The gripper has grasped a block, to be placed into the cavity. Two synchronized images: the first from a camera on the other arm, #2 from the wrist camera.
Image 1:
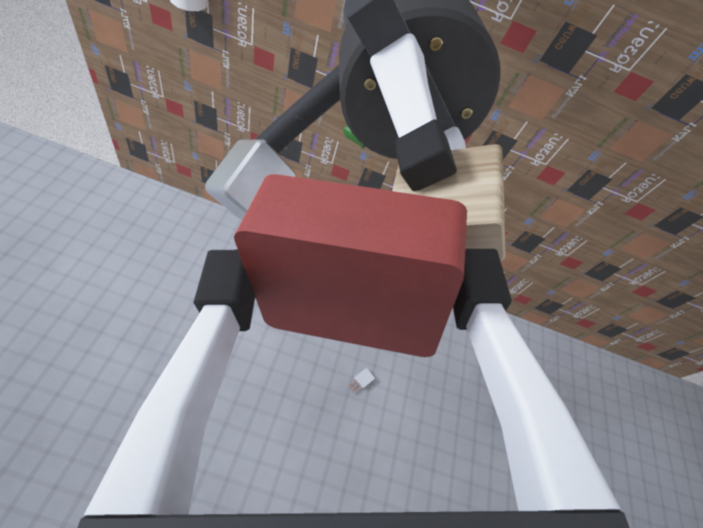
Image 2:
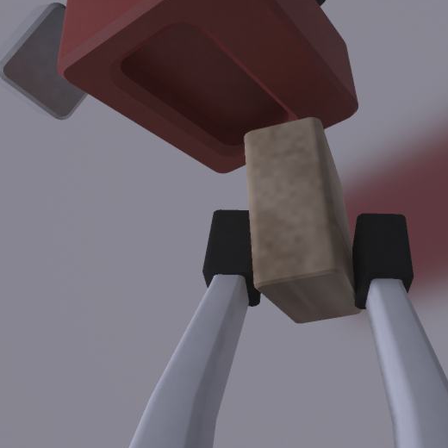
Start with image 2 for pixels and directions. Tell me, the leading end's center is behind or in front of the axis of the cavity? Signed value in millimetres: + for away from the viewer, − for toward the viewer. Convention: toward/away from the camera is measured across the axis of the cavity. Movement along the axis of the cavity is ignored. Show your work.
Image 2: leading end at [298, 163], cavity at [213, 102]
Image 1: leading end at [443, 245], cavity at [362, 236]
Let g be the gap along the axis, d the offset away from image 2's camera, and s the offset to the right in image 2
s ≈ 18.2 mm
In image 2 it looks 14.1 mm out along the axis: 0.76 g + 0.65 d - 0.07 s = 14.1
In image 1 it looks 23.6 mm across the axis (right is positive): 0.74 d + 0.67 s = 23.6
Solving: g = 7.0 mm, d = 15.4 mm
=> +15.4

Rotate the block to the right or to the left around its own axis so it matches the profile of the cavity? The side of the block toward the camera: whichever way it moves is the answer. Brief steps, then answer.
Across its leading end, its midline runs from [266, 170] to [330, 156]
Matched to the cavity, that would run from [271, 175] to [326, 151]
So it's rolled about 18° to the right
=> Left

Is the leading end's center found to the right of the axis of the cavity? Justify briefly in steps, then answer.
Leading end at [298, 163], cavity at [213, 102]
Gap along the axis ≈ 7.2 mm
Pushed straight in, it lands at [295, 139]
Its miss has a component of 78.4 px to the right
Scale that way ≈ 4.31 px/mm
Offset = 78.4 / 4.31 = 18.2 mm
=> Yes

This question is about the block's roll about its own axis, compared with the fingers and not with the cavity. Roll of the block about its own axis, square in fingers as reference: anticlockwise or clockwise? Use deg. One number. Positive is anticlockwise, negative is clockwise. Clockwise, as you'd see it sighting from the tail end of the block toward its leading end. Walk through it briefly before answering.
Across its leading end, its midline runs from [266, 170] to [330, 156]
Square in the fingers, that would run from [265, 166] to [330, 160]
So it's rolled about 13° anticlockwise
=> +13
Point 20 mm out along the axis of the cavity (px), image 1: [375, 188]
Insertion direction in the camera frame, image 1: [-0.21, 0.78, -0.59]
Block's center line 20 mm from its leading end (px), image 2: [307, 238]
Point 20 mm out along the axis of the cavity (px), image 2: [215, 181]
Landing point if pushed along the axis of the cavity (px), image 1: [441, 264]
